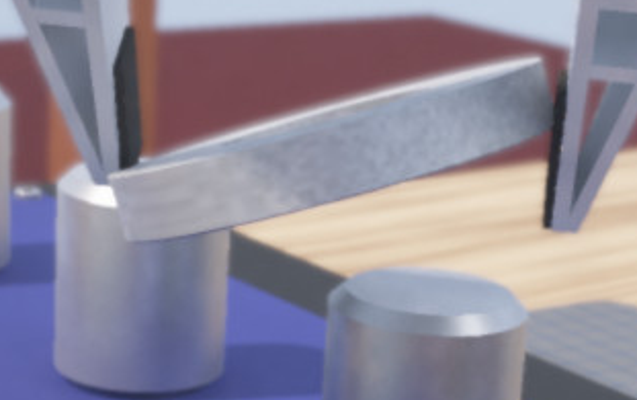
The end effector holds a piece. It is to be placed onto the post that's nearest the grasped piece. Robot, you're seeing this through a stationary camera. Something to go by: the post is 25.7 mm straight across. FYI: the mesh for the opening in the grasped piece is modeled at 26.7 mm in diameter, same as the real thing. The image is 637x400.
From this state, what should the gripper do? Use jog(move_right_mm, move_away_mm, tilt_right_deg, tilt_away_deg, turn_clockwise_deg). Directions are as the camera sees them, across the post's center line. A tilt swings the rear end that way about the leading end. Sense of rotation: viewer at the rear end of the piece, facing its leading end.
jog(11.8, 2.7, 20, -8, 0)

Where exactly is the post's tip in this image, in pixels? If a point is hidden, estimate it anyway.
(430, 290)

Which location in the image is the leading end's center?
(343, 180)

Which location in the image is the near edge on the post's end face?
(430, 314)

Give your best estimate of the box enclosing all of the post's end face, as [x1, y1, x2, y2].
[345, 266, 513, 315]

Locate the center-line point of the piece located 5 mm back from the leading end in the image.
(332, 140)

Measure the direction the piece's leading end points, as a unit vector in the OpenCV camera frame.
[0.25, 0.94, 0.21]

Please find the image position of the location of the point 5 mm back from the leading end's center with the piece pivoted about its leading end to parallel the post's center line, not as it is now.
(346, 140)

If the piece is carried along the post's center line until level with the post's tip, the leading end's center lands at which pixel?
(336, 288)
